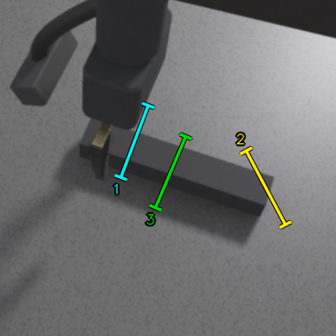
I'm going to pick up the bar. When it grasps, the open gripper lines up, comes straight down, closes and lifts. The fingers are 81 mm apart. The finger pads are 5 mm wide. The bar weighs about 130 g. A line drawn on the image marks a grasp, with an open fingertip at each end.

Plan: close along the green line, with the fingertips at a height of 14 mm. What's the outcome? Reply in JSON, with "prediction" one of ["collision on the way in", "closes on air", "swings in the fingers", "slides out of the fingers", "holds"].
{"prediction": "holds"}
